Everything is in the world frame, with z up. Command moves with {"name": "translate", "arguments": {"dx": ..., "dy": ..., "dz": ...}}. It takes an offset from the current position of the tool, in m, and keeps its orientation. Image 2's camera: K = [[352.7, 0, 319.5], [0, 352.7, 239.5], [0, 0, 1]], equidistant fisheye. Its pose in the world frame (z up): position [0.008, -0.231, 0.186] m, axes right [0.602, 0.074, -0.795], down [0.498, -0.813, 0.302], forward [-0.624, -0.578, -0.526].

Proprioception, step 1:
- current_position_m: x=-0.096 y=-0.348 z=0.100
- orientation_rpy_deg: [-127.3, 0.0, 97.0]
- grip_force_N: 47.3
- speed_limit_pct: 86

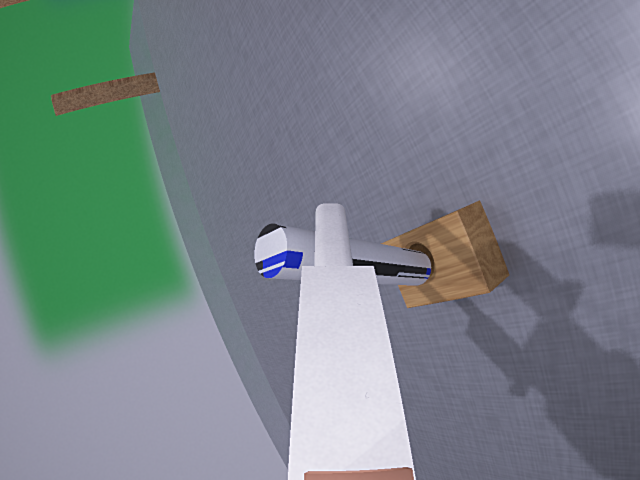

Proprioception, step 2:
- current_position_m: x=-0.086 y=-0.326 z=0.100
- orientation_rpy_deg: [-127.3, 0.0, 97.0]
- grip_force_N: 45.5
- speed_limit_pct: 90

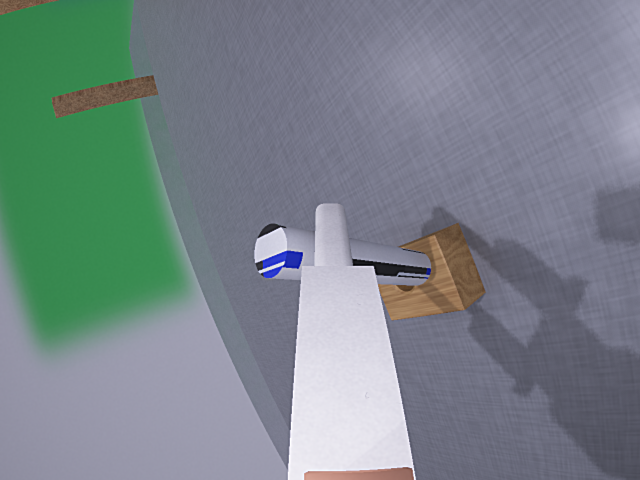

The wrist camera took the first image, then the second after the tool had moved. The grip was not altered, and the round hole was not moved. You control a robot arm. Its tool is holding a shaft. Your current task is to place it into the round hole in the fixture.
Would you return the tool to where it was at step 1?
{"name": "translate", "arguments": {"dx": -0.010, "dy": -0.022, "dz": 0.000}}
